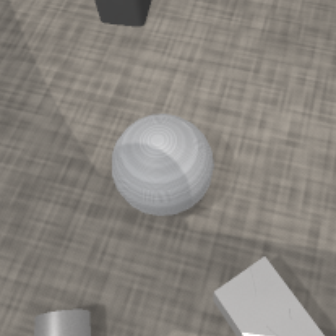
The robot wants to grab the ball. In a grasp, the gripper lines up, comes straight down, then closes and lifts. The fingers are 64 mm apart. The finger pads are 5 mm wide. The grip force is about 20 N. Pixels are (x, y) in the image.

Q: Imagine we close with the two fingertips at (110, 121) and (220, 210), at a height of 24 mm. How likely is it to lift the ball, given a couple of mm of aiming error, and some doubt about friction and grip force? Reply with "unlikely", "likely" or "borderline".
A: likely
